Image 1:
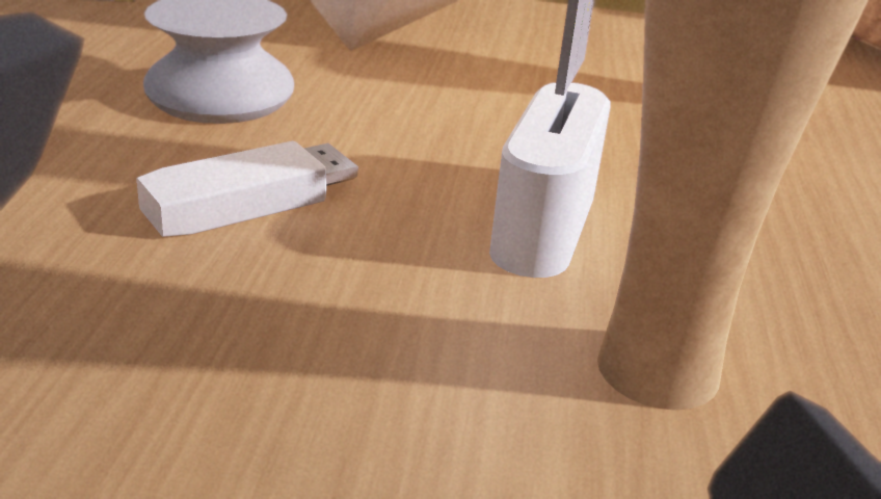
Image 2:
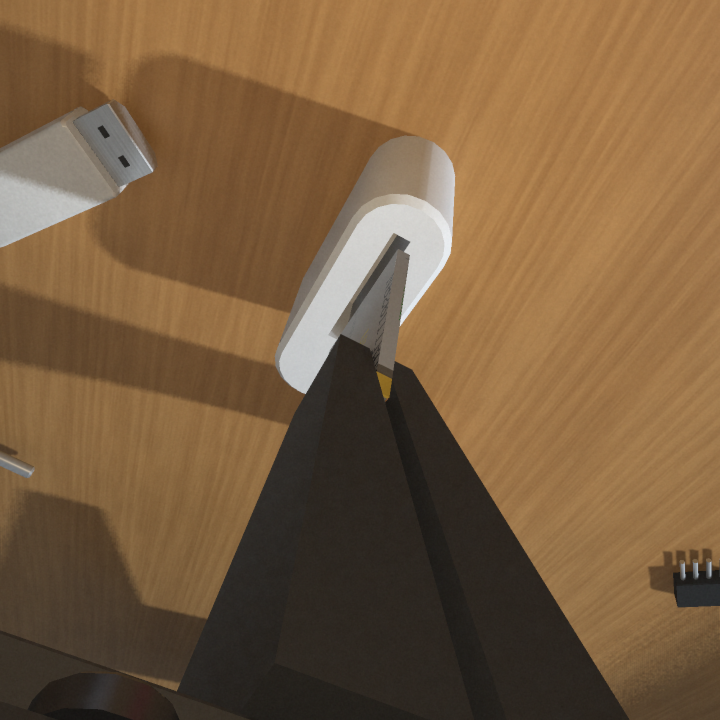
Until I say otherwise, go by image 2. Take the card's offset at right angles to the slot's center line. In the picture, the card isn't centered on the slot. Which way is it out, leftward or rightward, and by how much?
Rightward, 1 mm

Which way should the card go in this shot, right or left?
It should go left.

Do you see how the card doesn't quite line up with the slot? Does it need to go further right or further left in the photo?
It needs to go further left.

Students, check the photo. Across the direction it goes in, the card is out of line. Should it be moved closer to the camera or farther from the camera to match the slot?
Farther
